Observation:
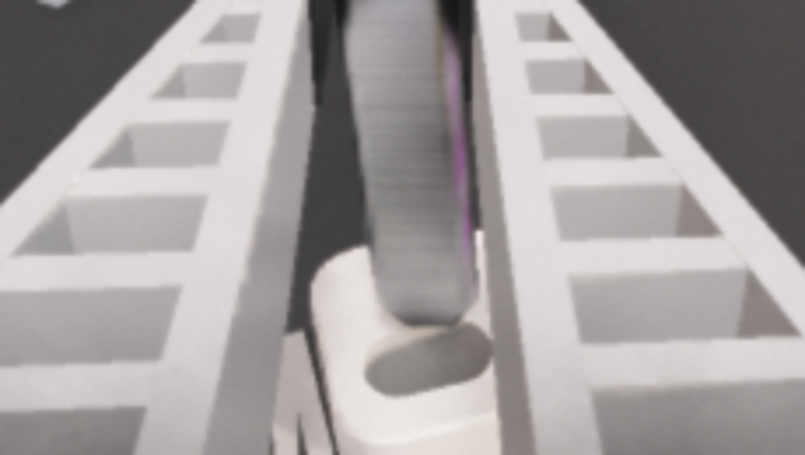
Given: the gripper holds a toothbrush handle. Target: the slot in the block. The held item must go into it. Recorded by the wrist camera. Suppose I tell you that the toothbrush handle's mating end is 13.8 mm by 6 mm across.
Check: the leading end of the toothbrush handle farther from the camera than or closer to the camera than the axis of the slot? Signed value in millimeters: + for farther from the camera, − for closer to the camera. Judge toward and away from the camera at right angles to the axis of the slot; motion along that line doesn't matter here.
3.6
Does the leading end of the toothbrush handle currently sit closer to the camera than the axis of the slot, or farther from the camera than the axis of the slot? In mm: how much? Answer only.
Farther, 3.6 mm
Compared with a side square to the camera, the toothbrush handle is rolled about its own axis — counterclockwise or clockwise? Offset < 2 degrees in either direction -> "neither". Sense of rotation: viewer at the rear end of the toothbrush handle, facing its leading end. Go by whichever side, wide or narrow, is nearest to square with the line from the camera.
Clockwise
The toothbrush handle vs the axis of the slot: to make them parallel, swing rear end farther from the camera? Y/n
No
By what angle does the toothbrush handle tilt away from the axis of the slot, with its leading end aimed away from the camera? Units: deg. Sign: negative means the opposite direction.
-11
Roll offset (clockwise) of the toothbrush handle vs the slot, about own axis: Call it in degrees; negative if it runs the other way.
20
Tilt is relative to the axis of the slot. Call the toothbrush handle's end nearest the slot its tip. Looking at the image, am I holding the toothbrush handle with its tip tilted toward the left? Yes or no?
No
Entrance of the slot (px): (428, 357)
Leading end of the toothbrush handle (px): (430, 316)
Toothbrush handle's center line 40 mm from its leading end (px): (402, 62)
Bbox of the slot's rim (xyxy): [362, 320, 492, 397]
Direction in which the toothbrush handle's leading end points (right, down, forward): [0.02, 0.85, 0.53]
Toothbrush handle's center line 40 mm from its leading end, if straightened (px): (430, 107)
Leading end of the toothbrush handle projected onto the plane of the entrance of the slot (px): (429, 334)
